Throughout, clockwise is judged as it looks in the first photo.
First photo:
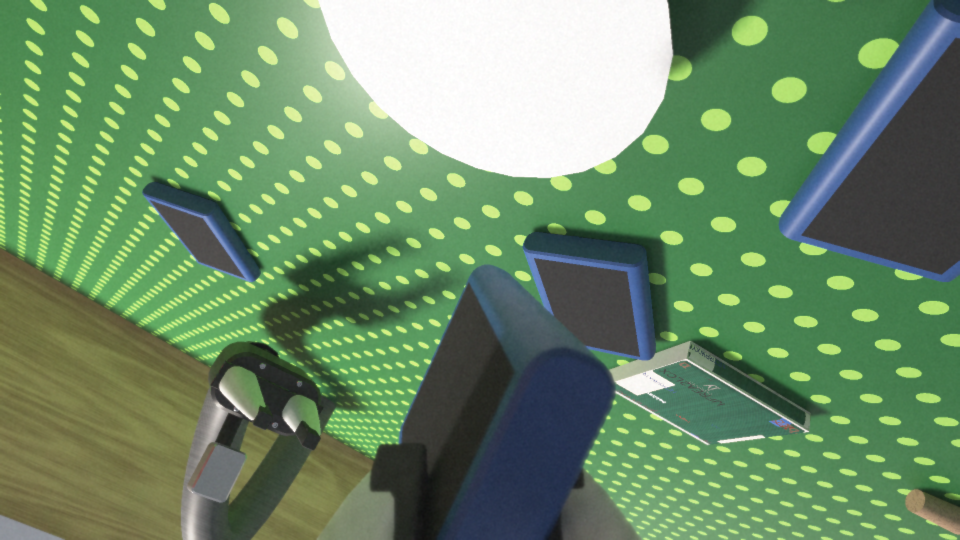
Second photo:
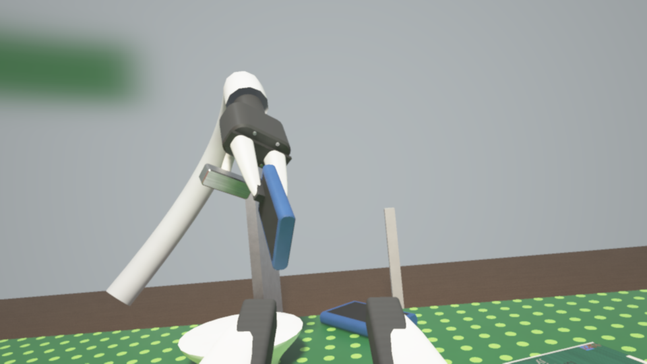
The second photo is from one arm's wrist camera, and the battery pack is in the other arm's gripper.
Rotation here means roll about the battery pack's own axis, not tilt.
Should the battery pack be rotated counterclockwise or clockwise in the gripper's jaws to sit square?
counterclockwise

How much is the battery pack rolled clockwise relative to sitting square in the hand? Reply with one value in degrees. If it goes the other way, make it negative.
25

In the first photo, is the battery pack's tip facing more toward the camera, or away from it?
away
